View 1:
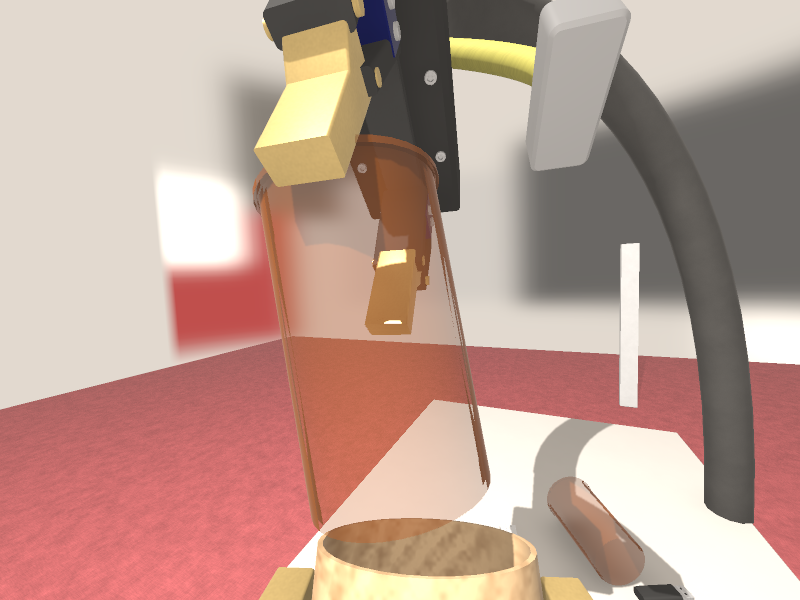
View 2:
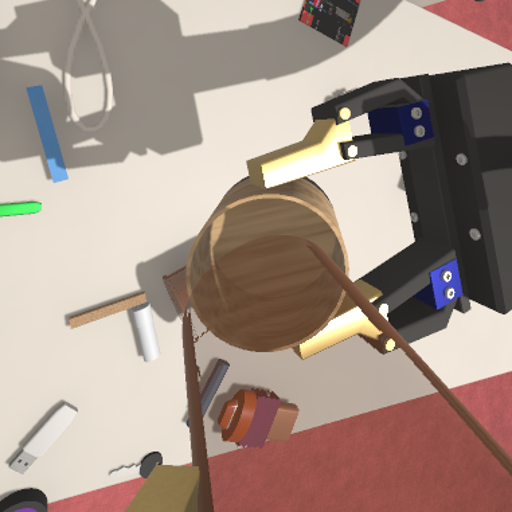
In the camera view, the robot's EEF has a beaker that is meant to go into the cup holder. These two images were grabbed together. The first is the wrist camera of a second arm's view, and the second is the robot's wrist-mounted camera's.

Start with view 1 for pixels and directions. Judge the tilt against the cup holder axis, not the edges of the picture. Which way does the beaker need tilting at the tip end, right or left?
Left
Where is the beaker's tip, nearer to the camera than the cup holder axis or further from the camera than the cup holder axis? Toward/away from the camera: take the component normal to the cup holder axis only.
further
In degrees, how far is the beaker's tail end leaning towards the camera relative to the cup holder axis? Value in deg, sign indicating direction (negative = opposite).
+18
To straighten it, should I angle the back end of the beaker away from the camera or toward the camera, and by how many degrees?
Away from the camera, 18 degrees
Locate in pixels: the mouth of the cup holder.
(424, 539)
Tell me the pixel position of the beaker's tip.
(401, 485)
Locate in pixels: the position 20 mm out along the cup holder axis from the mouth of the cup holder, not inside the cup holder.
(423, 455)
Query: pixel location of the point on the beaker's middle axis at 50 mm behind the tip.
(371, 315)
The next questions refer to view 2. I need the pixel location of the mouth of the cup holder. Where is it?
(269, 273)
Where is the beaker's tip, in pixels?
(267, 310)
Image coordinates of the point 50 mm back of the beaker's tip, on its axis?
(331, 455)
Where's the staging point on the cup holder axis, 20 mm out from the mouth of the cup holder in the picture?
(264, 303)
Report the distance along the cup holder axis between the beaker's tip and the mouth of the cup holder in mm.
12.3 mm
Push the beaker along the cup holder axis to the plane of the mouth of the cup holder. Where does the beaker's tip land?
(269, 291)
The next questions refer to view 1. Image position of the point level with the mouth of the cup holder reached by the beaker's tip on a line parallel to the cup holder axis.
(400, 537)
